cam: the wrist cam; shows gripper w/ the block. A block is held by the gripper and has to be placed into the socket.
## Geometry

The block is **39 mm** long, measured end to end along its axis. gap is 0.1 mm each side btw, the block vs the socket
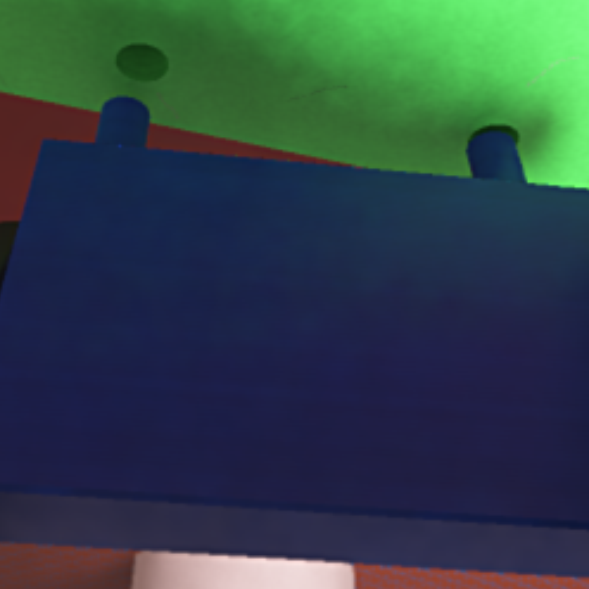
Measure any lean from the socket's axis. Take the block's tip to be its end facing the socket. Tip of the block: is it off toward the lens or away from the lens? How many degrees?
Away from the lens, 4°
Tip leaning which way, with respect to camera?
Away from the camera.
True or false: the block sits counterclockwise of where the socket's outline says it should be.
True.
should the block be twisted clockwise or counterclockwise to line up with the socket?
clockwise
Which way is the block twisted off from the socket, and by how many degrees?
Counterclockwise, 9°
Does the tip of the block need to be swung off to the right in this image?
Yes.
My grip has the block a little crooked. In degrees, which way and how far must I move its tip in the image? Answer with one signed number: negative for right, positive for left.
-2°
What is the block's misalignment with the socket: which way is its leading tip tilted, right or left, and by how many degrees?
Left, 2 degrees
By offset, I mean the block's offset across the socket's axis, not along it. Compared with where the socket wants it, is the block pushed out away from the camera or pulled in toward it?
Pushed out
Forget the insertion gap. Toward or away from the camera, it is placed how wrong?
Too far away from the camera
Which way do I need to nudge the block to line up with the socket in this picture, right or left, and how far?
Right, 2 mm
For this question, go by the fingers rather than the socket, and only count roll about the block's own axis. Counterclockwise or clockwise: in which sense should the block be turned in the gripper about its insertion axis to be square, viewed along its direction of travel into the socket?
Counterclockwise
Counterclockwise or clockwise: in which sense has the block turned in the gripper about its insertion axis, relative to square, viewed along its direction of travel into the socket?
Clockwise
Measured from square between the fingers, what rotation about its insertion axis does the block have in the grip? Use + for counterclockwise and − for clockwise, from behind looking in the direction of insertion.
-12°
